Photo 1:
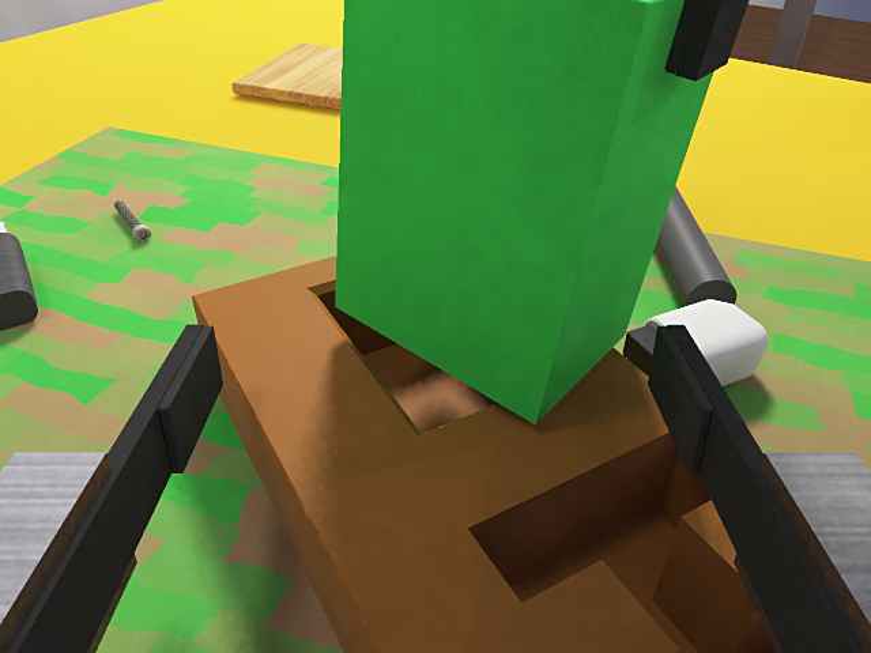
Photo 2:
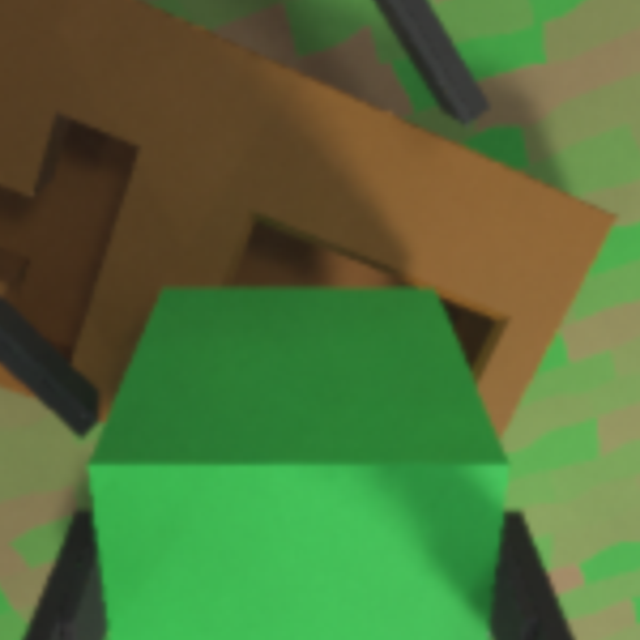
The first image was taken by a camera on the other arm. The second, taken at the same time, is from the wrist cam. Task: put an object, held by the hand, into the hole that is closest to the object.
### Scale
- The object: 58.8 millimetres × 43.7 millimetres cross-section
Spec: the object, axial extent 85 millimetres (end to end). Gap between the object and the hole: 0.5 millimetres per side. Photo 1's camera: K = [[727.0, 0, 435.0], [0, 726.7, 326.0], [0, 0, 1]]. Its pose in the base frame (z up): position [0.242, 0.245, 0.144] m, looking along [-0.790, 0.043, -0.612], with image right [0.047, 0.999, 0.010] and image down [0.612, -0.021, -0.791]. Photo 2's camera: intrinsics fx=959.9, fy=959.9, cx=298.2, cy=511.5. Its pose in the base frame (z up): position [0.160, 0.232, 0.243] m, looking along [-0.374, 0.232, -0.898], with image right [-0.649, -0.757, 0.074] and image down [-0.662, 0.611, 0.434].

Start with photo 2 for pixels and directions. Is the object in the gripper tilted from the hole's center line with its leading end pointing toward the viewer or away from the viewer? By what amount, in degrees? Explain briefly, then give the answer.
Leading end at [298, 382]
50 mm back along its center line: [298, 485]
If it were straight, that would be at [319, 469]
The difference has a component of 9.5 px away from the viewer
At about 5.03 px/mm, that's 9.5 / 5.03 = 1.9 mm
Its rear end leans asin(1.9 / 50) = 2° that way, so its leading end points toward the viewer
Answer: 2° toward
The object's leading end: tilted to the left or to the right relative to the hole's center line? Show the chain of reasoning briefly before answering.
Leading end at [298, 382]
50 mm back along its center line: [298, 485]
If it were straight, that would be at [319, 469]
The difference has a component of 24.6 px to the left
At about 5.5 px/mm, that's 24.6 / 5.5 = 4.5 mm
Its rear end leans asin(4.5 / 50) = 5° that way, so its leading end points to the right
Answer: right
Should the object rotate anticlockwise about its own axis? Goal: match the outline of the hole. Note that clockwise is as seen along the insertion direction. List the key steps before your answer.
Across its leading end, its midline runs from [169, 382] to [427, 382]
Matched to the hole, that would run from [176, 335] to [415, 428]
So it's rolled about 23° anticlockwise
Answer: no
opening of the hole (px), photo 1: [441, 323]
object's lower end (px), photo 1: [481, 321]
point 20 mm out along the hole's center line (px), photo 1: [443, 258]
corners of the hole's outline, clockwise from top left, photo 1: [316, 289], [456, 248], [583, 362], [421, 427]
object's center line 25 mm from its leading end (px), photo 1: [497, 235]
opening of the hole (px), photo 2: [341, 364]
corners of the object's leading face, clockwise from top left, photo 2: [162, 288], [434, 288], [421, 468], [175, 468]
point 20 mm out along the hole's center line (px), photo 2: [352, 392]
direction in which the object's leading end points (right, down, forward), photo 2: [0.00, -0.49, 0.87]
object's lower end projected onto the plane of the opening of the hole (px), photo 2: [297, 377]
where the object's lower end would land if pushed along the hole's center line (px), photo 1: [480, 333]
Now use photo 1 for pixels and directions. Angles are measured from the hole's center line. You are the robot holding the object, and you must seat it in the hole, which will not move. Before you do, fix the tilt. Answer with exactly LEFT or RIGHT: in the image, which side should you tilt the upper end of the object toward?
LEFT
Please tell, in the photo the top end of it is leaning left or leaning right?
right
